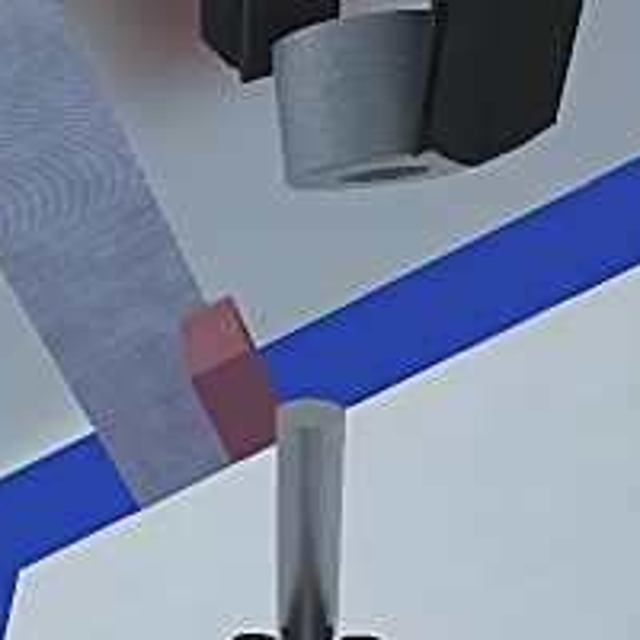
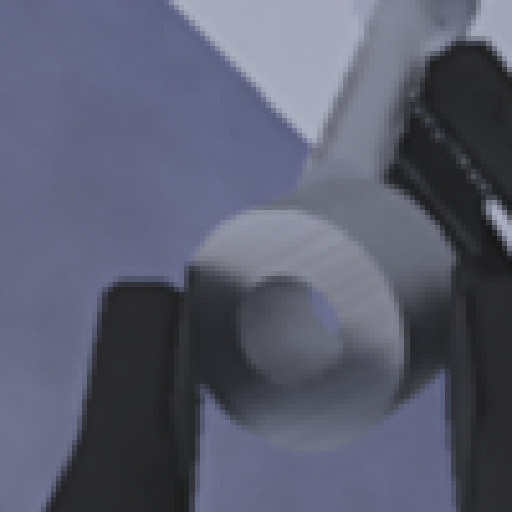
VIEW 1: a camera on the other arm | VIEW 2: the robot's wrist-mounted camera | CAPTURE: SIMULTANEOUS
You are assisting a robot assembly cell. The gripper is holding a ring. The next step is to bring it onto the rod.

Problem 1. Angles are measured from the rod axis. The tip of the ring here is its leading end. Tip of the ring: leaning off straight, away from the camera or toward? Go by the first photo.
Toward
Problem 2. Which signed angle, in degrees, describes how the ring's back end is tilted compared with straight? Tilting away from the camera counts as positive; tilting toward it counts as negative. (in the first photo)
+19°
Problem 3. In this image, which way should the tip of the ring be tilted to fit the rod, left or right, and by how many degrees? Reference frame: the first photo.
Left, 8 degrees
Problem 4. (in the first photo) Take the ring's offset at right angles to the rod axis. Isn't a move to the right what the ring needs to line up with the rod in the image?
No
